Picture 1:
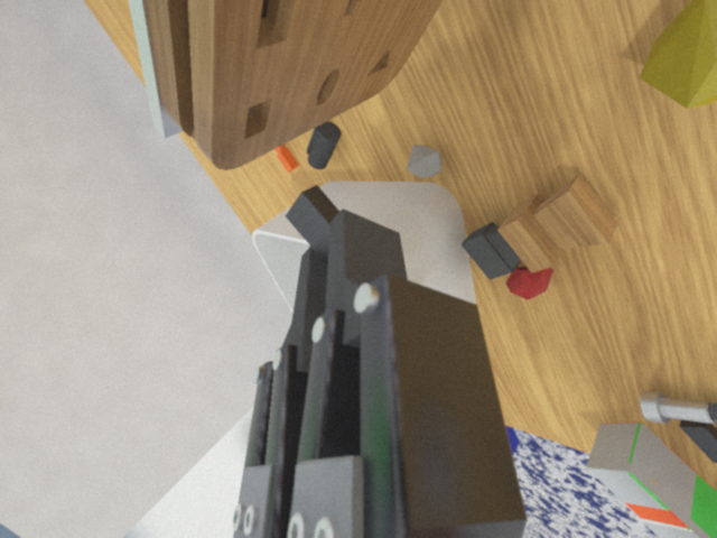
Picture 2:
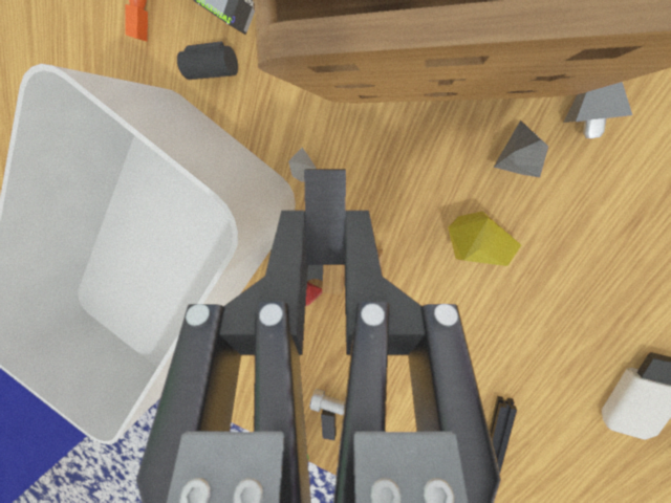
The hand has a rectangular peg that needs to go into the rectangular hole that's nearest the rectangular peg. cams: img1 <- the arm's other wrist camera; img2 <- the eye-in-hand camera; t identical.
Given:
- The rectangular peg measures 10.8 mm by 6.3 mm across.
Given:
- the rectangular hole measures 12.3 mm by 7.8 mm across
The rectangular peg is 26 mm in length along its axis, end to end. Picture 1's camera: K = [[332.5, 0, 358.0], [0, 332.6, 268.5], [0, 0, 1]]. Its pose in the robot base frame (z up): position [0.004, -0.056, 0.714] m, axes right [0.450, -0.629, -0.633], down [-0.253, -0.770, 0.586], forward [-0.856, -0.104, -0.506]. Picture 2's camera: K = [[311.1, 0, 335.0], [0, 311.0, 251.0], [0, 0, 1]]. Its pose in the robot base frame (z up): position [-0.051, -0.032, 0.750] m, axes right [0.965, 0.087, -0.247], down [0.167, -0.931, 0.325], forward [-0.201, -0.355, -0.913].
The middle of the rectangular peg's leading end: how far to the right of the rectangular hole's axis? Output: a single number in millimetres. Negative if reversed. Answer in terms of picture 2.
-2.4

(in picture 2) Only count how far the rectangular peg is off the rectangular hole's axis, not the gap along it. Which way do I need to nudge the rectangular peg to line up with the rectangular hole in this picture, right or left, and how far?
Right, 2.4 mm

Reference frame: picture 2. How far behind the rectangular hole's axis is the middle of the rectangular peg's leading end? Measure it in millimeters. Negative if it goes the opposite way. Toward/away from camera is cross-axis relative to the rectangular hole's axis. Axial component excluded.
-6.0

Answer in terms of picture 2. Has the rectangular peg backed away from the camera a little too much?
No

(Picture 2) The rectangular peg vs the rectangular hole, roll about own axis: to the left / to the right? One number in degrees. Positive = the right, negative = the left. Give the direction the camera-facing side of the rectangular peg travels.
14.3

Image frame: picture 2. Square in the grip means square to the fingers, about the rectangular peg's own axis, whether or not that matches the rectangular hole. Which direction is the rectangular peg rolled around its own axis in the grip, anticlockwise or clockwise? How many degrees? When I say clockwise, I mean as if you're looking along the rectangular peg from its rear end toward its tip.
0.0°
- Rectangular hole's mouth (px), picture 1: (257, 119)
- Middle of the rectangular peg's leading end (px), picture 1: (300, 200)
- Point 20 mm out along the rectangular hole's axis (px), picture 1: (307, 175)
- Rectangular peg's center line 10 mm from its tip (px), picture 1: (325, 229)
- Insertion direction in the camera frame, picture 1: [-0.67, -0.74, -0.03]
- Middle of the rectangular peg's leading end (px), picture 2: (325, 169)
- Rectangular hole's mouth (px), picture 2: (334, 68)
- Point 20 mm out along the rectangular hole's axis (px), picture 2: (334, 150)
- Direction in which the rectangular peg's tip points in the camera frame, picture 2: [0.01, -0.95, -0.31]
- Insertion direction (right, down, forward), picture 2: [0.00, -0.94, -0.34]
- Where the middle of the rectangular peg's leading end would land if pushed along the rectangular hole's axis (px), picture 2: (324, 63)
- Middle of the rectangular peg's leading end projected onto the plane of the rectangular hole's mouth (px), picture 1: (238, 130)
